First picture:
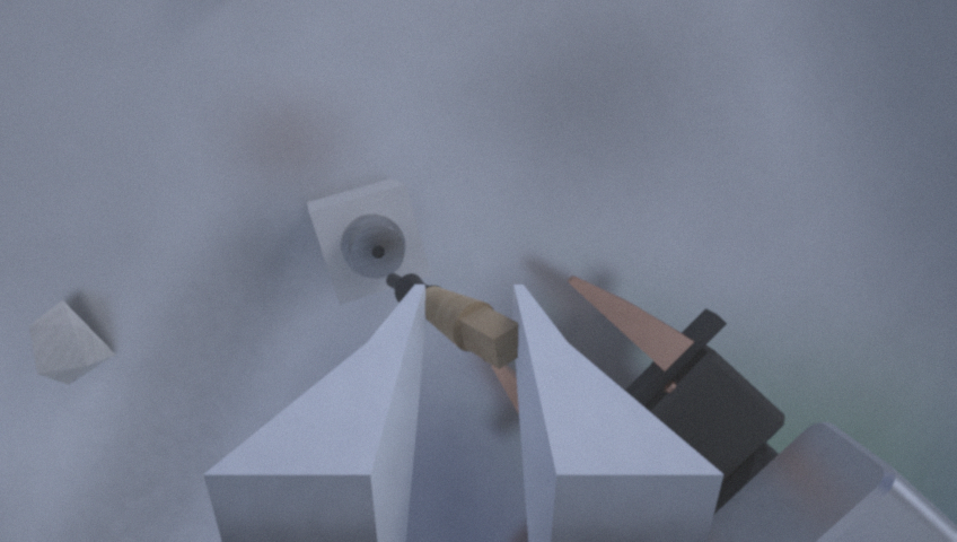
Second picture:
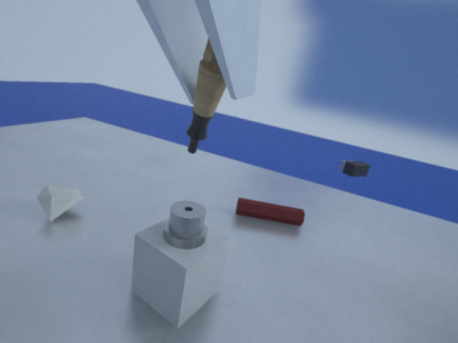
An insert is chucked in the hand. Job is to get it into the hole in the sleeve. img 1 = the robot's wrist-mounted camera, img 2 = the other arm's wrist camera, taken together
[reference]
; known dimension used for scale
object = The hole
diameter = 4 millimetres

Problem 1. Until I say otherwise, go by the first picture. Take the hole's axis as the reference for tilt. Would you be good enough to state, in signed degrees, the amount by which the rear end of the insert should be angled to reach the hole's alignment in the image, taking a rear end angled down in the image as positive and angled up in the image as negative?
-6°

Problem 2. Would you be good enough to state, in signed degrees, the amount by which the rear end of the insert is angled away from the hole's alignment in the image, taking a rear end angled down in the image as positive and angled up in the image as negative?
+6°

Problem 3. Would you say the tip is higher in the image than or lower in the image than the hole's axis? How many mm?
2 mm lower

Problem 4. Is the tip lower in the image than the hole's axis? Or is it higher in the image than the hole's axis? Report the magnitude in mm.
2 mm lower

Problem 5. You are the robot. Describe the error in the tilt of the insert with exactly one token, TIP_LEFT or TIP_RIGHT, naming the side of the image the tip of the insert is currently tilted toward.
TIP_LEFT

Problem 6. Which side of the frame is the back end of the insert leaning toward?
Right
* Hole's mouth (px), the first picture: [378, 252]
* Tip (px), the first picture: [392, 279]
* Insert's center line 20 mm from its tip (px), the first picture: [434, 303]
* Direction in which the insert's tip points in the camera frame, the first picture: [-0.59, -0.26, 0.76]
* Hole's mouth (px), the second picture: [188, 209]
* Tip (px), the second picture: [191, 150]
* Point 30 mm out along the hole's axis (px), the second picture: [197, 145]
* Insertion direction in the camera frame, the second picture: [-0.18, 0.92, 0.35]
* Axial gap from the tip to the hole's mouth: 28 mm
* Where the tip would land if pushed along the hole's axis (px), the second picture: [183, 209]
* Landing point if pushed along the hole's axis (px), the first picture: [378, 260]
